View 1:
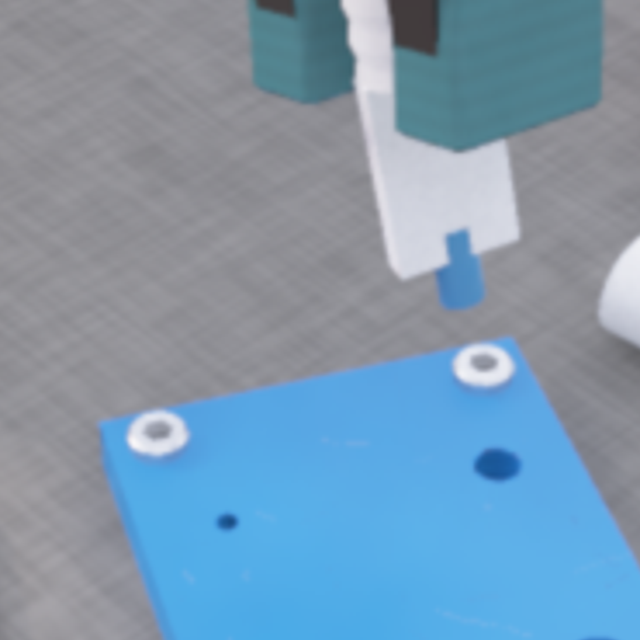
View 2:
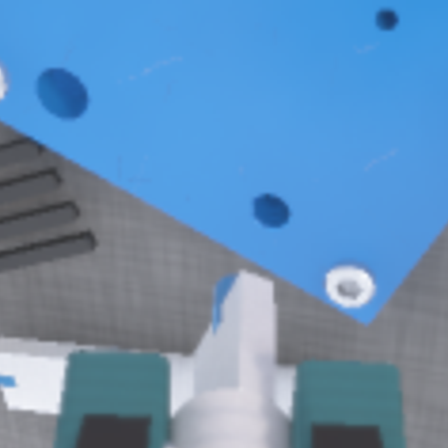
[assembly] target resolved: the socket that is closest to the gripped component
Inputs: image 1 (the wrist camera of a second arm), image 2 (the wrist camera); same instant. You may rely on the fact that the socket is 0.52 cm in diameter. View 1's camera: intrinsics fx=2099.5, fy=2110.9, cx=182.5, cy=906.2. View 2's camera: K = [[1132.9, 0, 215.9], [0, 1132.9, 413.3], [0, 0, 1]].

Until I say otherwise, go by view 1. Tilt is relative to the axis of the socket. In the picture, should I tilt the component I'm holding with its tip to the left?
Yes
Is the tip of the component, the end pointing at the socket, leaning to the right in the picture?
Yes
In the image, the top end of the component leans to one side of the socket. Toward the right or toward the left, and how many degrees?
Toward the left, 13°
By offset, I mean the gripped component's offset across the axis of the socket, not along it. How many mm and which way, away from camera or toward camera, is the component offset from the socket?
3 mm toward the camera.
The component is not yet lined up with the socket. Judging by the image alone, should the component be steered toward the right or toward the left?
Toward the right
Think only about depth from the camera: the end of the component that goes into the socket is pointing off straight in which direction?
Toward the camera
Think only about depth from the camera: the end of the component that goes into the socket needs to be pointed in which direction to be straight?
Away from the camera
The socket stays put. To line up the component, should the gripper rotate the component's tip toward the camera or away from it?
Rotate the tip 8° away from the camera.
